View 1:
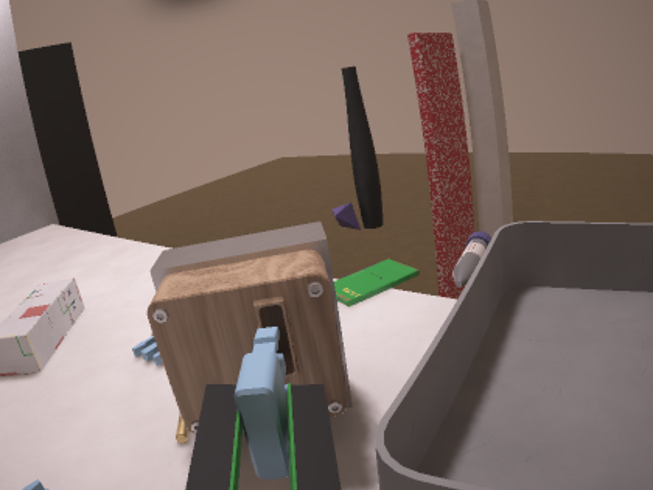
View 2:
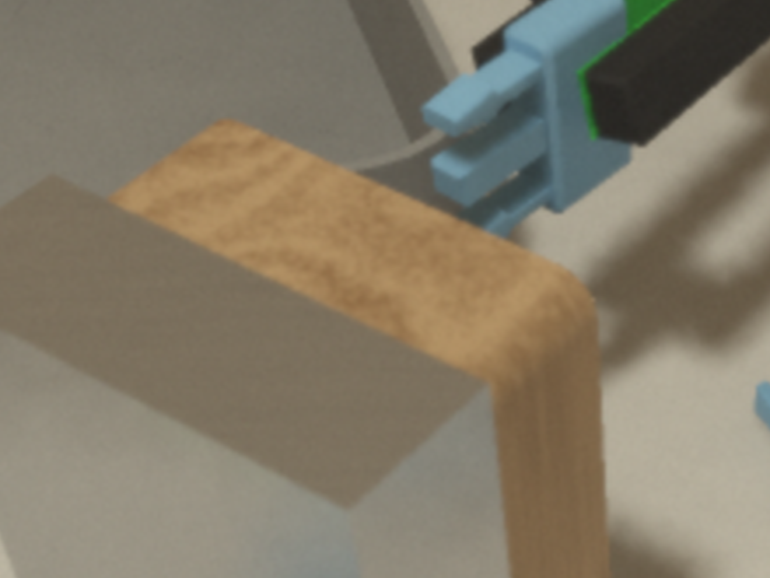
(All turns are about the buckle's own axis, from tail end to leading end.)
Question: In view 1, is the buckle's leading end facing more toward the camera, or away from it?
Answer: Away

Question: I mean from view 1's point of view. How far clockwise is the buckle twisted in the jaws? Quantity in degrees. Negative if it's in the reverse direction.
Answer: -10

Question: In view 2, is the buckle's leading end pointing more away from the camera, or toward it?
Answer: Toward
